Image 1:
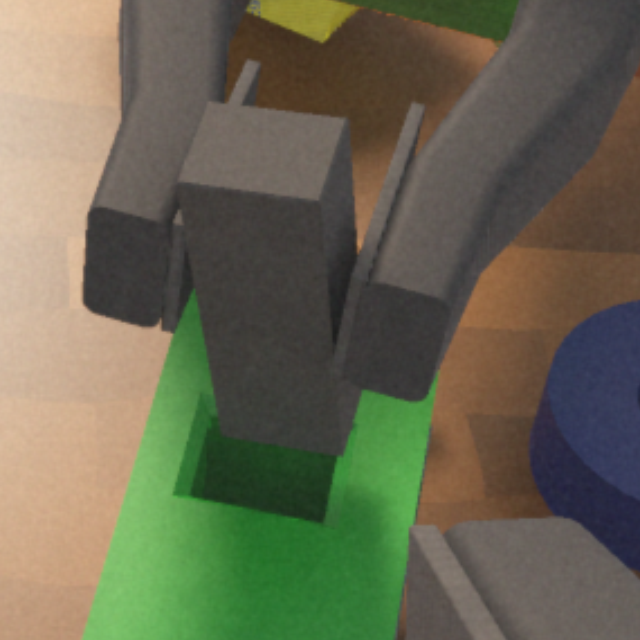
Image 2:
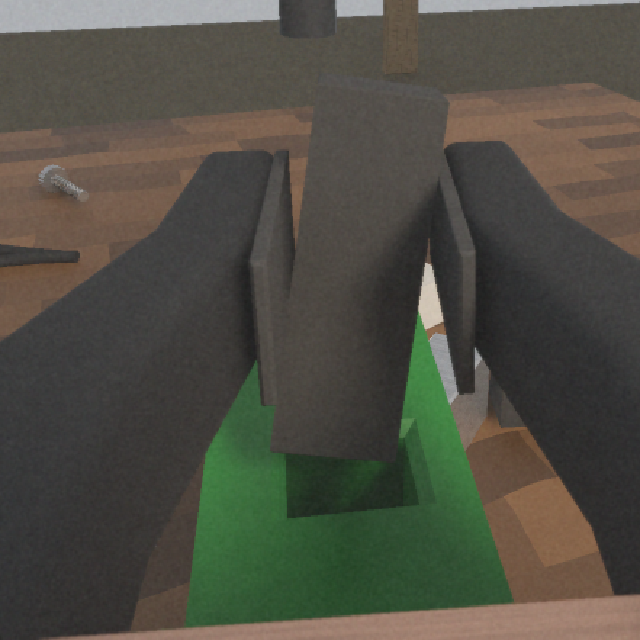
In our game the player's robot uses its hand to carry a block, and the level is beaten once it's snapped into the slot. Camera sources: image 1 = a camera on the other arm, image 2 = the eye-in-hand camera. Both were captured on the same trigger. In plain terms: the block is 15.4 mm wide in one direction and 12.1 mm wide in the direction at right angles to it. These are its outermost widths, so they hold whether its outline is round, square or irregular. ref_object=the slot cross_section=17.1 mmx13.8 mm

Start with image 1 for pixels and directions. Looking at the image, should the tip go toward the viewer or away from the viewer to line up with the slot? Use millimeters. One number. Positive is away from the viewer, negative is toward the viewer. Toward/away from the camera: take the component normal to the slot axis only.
-3
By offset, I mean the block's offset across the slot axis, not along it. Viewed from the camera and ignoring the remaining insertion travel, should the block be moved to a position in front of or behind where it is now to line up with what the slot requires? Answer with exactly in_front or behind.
in_front
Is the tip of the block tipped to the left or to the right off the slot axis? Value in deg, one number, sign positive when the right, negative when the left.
9
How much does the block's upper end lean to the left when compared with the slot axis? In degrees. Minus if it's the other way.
9
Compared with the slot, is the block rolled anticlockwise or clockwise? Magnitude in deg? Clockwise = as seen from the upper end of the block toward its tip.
5° clockwise
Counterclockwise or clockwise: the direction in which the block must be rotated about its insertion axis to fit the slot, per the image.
counterclockwise
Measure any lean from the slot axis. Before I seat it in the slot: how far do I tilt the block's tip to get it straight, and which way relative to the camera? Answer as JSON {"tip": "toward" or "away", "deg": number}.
{"tip": "toward", "deg": 6}
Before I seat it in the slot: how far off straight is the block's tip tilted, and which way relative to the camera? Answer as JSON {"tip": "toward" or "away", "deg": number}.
{"tip": "away", "deg": 6}
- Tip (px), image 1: (294, 408)
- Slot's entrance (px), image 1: (267, 459)
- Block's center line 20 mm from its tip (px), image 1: (281, 306)
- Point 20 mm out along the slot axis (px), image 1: (281, 351)
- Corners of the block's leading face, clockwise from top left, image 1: (247, 360), (366, 379), (343, 458), (221, 437)
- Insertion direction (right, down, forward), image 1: [-0.04, 0.63, 0.78]
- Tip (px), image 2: (333, 433)
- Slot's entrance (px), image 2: (349, 464)
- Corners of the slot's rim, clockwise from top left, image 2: (284, 437), (404, 427), (420, 494), (286, 508)
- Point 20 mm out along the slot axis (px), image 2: (348, 333)
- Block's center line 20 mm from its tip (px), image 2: (353, 285)
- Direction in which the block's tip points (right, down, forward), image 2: [-0.14, 0.98, 0.14]
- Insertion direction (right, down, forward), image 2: [-0.01, 0.96, 0.28]
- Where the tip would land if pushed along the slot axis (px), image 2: (333, 480)
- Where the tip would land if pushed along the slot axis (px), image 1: (288, 446)
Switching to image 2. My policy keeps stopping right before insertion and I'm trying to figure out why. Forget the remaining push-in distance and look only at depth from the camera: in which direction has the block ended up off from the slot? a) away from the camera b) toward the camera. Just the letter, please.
b
